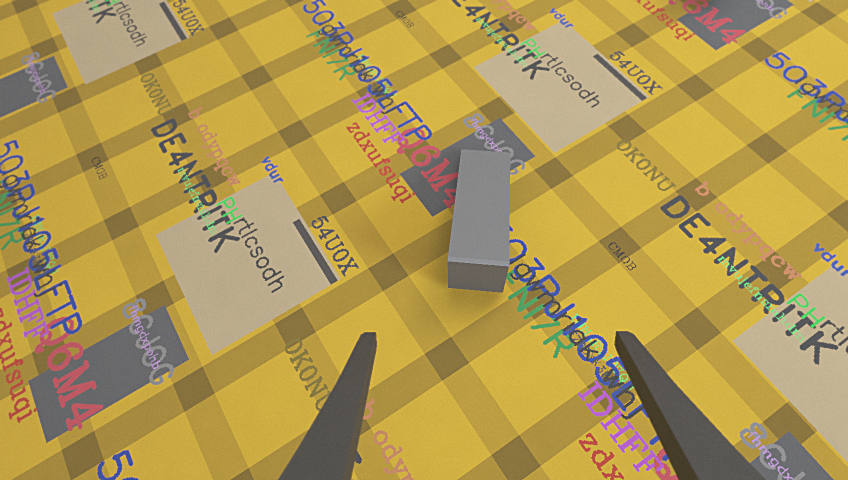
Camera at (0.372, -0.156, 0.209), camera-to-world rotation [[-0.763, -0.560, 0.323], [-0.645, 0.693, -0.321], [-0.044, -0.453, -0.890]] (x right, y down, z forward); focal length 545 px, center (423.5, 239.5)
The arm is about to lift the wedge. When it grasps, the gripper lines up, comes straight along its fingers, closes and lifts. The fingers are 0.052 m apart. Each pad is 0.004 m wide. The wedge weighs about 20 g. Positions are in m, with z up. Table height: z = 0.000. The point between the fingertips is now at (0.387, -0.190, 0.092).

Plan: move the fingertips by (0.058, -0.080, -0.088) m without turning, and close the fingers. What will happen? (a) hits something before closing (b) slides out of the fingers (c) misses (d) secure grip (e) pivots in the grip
d

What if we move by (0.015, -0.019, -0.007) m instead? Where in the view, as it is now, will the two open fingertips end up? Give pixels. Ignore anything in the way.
(387, 252) and (595, 250)

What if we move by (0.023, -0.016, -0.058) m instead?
(380, 310) and (535, 309)

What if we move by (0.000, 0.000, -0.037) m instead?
(392, 376) and (579, 376)

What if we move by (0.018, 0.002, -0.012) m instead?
(326, 314) and (534, 313)

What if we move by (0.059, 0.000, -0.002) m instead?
(211, 200) and (411, 198)

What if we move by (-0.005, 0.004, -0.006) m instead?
(384, 372) and (618, 372)

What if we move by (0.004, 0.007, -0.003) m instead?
(342, 355) and (577, 355)
